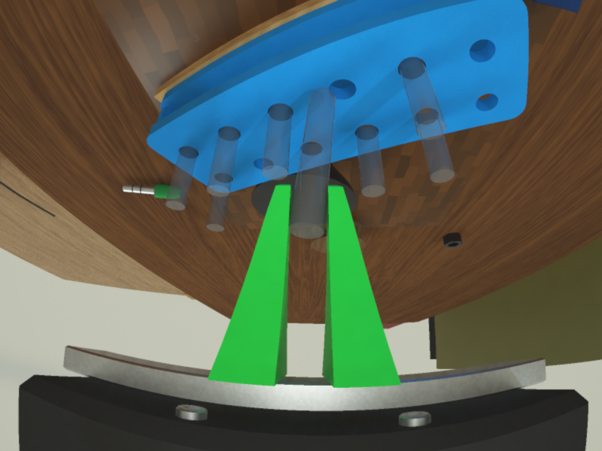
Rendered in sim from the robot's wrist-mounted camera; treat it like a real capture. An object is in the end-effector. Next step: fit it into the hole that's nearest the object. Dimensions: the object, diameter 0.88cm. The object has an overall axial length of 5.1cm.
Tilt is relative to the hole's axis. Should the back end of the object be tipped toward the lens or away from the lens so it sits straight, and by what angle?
Away from the lens, 4°
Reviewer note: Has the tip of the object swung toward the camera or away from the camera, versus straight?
The tip has swung 4° away from the camera.
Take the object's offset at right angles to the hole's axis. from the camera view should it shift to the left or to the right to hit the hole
to the right
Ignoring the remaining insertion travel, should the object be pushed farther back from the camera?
Yes.
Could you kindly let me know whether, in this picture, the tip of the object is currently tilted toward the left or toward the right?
The tip is tilted toward the right.
